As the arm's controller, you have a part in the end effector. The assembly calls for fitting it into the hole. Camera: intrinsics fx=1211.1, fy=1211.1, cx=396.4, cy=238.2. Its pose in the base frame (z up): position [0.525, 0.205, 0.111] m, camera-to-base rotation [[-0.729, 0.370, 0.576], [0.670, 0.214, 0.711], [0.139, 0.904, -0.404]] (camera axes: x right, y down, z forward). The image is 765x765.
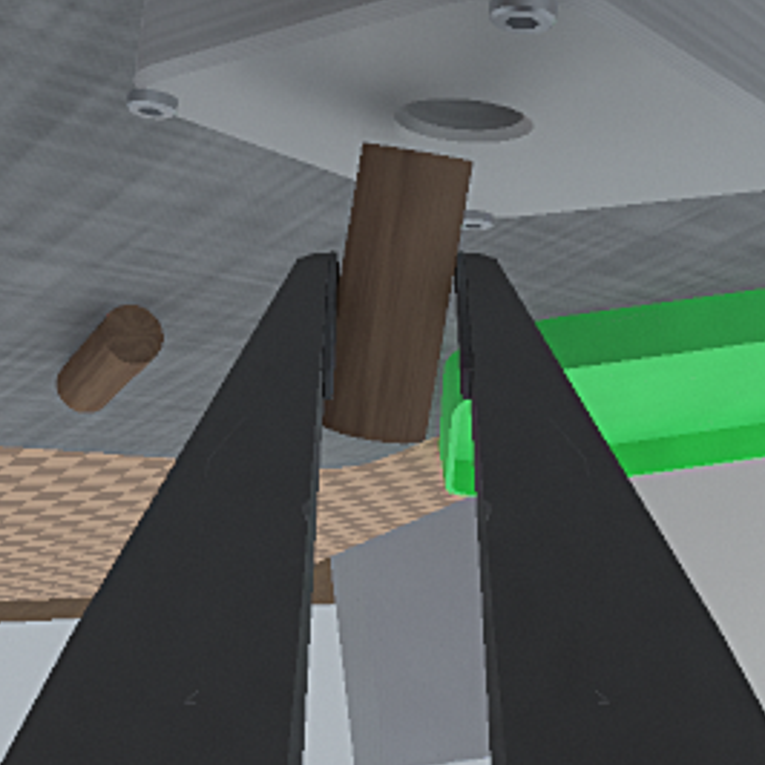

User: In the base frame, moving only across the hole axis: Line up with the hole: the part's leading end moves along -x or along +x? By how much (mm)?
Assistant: 4.2 mm -x
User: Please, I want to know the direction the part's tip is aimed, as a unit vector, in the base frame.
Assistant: [-0.51, -0.13, -0.85]
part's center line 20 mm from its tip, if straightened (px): [404, 300]
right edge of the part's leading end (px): [473, 161]
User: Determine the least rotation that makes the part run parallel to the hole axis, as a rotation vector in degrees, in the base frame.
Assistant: [7, -13, -2]
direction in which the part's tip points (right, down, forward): [0.17, -0.98, -0.05]
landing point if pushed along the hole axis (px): [420, 119]
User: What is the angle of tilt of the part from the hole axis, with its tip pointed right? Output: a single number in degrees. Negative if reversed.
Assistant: 5
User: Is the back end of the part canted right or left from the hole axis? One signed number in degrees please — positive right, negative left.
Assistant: -5
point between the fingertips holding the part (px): [396, 265]
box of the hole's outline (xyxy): [404, 102, 523, 139]
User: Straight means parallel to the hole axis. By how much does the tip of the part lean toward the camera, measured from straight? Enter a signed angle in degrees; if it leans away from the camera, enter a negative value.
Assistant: 15°
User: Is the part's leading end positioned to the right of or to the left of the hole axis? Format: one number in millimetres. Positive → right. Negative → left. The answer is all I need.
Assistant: -5.7
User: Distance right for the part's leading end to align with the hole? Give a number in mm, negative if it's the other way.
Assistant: 5.7
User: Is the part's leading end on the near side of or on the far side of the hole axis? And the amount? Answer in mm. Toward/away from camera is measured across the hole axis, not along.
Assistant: 0.3 mm to the far side
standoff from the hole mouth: 4.6 mm
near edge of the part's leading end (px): [415, 150]
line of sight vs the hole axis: 72°
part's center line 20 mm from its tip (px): [392, 300]
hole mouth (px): [463, 121]
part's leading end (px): [417, 152]
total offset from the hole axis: 5.7 mm
